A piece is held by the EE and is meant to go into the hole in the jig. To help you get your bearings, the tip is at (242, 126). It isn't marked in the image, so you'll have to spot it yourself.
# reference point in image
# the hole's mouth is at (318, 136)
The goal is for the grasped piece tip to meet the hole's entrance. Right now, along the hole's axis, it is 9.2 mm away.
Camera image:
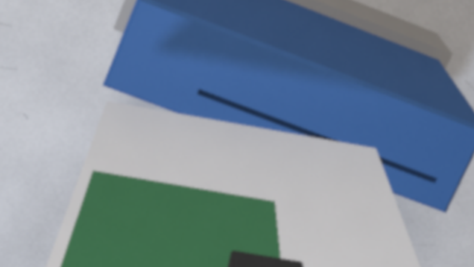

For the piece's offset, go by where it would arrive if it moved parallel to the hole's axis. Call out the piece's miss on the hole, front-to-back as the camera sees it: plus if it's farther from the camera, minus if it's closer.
-8.4 mm
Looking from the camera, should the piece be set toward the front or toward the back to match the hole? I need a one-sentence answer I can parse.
It should be set toward the back.
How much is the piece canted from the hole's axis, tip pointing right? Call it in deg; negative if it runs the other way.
0
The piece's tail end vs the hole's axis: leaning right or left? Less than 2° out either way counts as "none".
none
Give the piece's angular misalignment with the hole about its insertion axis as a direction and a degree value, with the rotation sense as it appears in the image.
anticlockwise 11 deg
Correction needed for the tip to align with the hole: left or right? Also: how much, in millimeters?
15.1 mm right
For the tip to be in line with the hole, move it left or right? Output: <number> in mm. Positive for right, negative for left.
+15.1
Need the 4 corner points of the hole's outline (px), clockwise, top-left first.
(203, 90), (432, 176), (430, 181), (201, 95)
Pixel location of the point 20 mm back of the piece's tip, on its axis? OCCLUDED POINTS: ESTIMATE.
(243, 170)
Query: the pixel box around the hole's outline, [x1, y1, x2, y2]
[201, 90, 432, 181]
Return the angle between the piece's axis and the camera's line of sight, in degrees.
23
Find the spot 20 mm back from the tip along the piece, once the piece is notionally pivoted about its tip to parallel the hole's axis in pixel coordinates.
(243, 170)
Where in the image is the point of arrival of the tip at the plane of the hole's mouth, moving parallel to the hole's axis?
(241, 109)
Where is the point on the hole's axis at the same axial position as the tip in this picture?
(323, 155)
